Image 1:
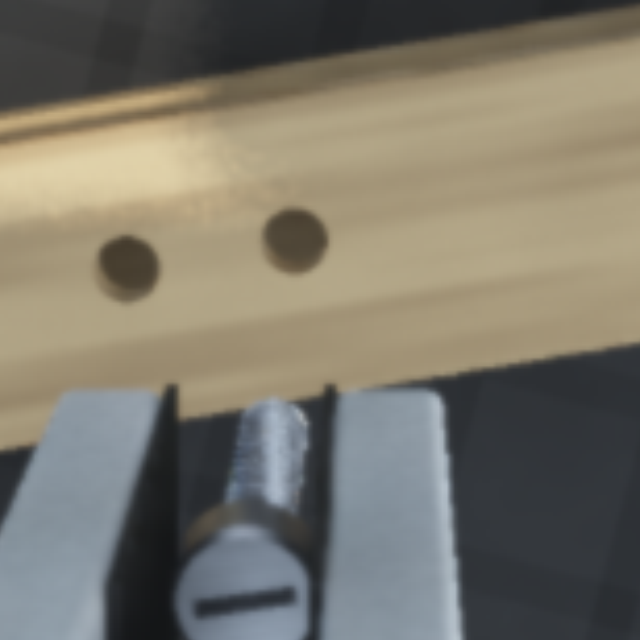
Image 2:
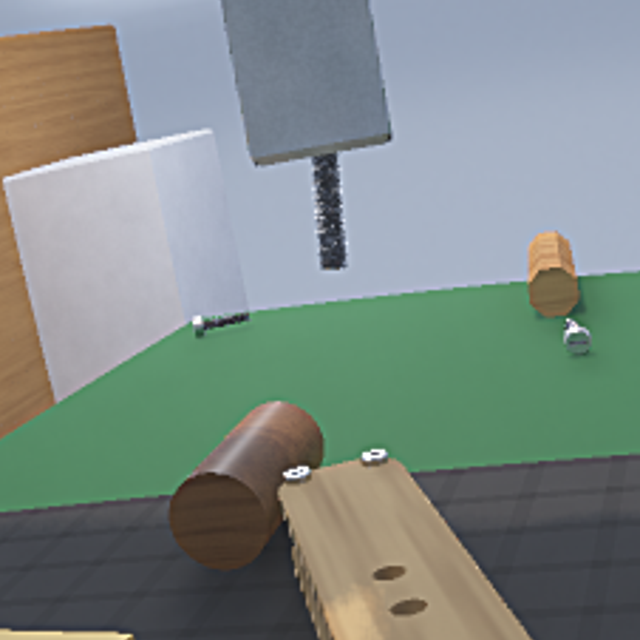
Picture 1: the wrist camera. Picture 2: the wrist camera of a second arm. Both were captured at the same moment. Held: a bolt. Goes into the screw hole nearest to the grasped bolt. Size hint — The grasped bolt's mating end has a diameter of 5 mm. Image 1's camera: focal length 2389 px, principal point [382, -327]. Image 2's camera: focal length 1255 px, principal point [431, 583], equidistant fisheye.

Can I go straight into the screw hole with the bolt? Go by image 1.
No. Swing the bolt's tail end 6° up in the image, pivoting on its tip. Shift the bolt 1 mm left. Then push it straight in.
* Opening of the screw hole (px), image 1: [294, 241]
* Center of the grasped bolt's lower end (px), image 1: [273, 429]
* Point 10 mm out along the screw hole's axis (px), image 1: [290, 266]
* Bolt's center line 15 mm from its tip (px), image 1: [258, 522]
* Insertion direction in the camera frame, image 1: [0.00, 0.00, 1.00]
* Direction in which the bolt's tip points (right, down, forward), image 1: [0.02, -0.10, 0.99]
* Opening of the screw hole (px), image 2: [389, 573]
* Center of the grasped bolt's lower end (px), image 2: [333, 267]
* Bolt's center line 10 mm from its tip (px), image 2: [329, 209]
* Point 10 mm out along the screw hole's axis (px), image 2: [380, 522]
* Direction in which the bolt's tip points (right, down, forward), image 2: [0.06, 0.90, 0.42]
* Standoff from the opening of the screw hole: 57 mm
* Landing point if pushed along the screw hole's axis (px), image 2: [390, 571]
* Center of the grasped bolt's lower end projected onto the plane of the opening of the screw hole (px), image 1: [300, 243]
